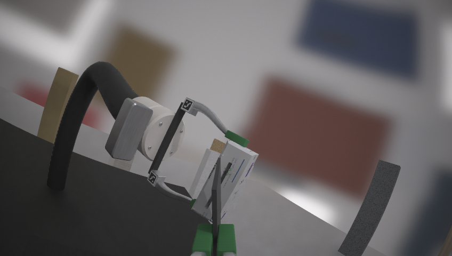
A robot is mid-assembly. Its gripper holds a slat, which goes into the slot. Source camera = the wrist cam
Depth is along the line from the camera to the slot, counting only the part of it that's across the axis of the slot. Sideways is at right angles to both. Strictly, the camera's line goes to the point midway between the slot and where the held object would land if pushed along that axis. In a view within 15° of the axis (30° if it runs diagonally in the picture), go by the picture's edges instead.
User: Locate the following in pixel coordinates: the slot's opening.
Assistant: (217, 186)

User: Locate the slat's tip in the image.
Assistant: (219, 185)

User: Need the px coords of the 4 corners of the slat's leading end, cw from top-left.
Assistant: (218, 157), (220, 157), (221, 210), (218, 210)

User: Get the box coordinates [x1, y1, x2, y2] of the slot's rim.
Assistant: [204, 161, 232, 209]

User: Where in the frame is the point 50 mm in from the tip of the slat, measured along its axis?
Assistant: (217, 206)

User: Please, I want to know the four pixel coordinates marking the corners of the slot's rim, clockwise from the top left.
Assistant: (229, 161), (232, 163), (207, 209), (204, 207)

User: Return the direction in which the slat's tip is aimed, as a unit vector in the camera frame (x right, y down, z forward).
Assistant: [-0.01, -0.02, 1.00]

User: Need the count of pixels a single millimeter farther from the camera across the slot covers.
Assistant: 1.0

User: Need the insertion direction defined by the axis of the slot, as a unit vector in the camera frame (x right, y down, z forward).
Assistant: [0.23, 0.12, 0.96]

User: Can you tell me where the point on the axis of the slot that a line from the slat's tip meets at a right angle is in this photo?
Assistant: (215, 187)

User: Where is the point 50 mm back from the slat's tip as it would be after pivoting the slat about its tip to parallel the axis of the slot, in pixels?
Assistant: (200, 195)

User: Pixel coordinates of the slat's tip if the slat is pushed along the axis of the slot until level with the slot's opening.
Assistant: (222, 183)

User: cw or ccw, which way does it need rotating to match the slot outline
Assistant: cw

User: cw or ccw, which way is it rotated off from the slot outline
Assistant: ccw

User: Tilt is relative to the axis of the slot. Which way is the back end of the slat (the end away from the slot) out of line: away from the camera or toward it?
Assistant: Toward it

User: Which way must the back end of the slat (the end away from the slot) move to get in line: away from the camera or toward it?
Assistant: Away from the camera

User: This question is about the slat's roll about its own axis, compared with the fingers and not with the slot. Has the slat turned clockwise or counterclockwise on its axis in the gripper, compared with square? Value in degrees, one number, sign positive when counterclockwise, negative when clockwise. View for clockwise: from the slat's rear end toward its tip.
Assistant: 0

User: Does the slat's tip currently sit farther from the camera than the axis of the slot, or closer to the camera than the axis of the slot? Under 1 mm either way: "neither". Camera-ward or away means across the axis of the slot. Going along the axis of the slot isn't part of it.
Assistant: closer

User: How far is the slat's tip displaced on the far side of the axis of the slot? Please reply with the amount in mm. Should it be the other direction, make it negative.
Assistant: -5.0
